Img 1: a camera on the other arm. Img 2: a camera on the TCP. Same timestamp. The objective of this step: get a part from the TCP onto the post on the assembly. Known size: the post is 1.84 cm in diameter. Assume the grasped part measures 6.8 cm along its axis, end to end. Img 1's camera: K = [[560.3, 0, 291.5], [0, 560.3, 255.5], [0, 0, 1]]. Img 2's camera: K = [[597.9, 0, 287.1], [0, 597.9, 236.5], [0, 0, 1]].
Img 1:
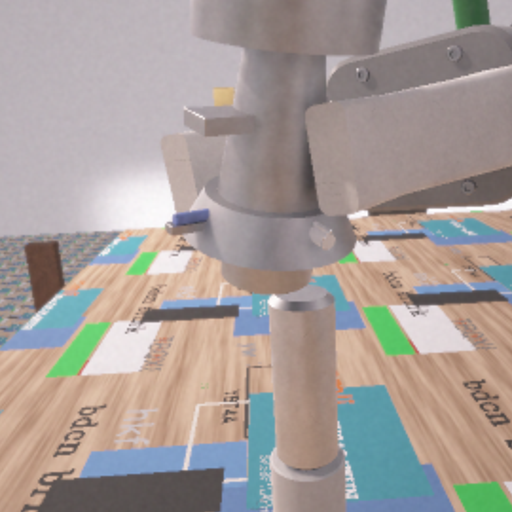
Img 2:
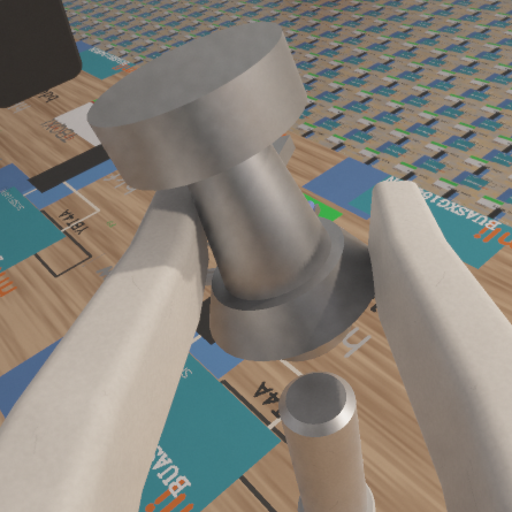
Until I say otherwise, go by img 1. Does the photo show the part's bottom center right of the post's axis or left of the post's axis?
left

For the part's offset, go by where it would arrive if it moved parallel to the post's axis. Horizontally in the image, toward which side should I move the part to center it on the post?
The right.

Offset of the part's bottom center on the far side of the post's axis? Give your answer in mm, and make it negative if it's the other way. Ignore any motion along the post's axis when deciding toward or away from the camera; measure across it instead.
-10.7

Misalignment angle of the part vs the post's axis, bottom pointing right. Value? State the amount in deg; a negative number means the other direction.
-7

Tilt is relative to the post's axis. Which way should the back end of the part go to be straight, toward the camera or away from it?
Away from the camera, by 11°.
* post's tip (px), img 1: (301, 292)
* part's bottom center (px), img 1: (266, 272)
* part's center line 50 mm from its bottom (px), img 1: (283, 64)
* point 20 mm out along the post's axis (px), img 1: (298, 221)
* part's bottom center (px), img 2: (309, 325)
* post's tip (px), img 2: (315, 397)
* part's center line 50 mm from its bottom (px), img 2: (223, 151)
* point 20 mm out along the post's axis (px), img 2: (305, 341)
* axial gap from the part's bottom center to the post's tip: 9.6 mm
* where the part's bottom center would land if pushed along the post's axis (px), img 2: (313, 351)
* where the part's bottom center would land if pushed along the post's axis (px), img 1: (268, 308)

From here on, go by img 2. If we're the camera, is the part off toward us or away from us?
away from us

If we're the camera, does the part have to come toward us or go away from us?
toward us
